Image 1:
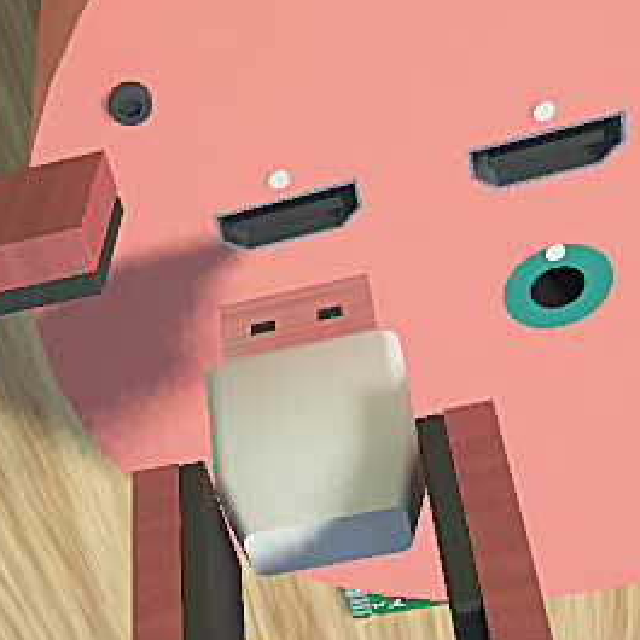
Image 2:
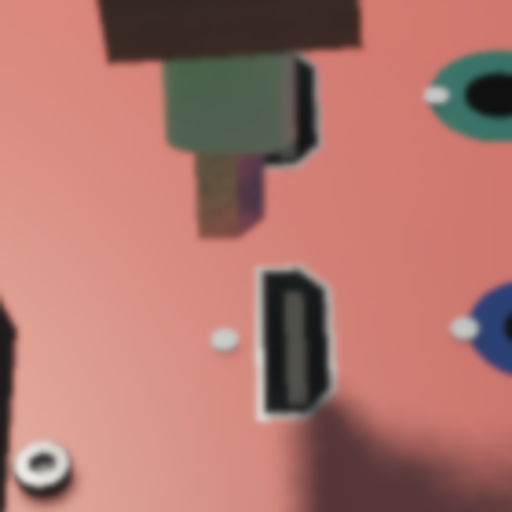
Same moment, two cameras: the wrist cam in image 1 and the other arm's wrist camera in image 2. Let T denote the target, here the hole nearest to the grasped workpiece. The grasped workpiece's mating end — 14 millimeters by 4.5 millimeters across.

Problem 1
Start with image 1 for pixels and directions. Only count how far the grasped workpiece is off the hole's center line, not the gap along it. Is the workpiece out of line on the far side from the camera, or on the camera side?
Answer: On the camera side, 3.5 mm.

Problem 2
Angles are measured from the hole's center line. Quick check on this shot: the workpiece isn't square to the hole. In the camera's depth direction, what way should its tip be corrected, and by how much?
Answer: Away from the camera, 3°

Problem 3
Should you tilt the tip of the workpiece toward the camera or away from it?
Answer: away

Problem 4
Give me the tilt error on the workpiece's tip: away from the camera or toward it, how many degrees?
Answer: Toward the camera, 3°
